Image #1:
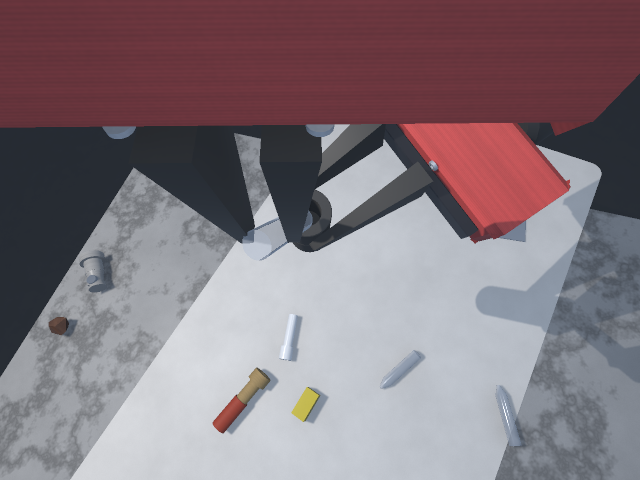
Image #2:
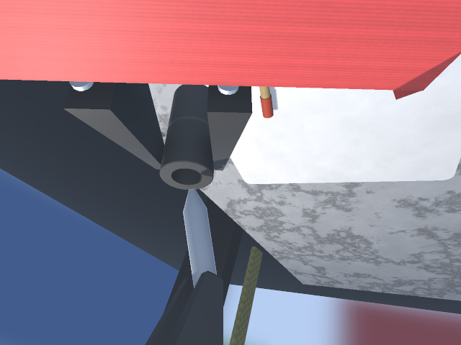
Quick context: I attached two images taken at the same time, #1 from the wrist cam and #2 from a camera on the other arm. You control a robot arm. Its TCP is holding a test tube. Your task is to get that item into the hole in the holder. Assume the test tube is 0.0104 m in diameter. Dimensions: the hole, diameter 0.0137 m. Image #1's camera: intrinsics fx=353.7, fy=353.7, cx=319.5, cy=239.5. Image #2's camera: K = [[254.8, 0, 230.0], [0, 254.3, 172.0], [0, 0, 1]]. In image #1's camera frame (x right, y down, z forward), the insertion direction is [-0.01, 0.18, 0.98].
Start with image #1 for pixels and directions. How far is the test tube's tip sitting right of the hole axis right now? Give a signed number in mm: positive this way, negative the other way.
1
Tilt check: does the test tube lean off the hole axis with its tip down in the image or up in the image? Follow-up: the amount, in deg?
up, 24°
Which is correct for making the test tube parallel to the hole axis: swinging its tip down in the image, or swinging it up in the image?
down
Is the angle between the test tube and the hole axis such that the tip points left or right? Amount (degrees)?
right, 17°
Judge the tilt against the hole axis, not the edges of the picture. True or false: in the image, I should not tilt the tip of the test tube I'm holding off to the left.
False
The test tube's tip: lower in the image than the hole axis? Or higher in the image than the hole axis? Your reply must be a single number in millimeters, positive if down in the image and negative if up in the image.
3
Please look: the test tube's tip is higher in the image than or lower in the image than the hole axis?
lower
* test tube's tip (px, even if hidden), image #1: [308, 214]
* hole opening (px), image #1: [307, 212]
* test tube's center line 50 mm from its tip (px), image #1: [259, 243]
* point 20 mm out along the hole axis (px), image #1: [305, 200]
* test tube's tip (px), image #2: [191, 188]
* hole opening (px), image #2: [186, 177]
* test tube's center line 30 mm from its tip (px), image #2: [202, 257]
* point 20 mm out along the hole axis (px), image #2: [182, 218]
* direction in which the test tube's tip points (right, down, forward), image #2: [-0.16, -0.98, 0.08]
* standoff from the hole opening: 5 mm
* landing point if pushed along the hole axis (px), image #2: [192, 178]
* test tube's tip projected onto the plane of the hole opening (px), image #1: [308, 217]
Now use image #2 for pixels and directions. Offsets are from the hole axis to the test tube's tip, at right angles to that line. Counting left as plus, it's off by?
-3 mm
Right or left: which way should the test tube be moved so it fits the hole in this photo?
left
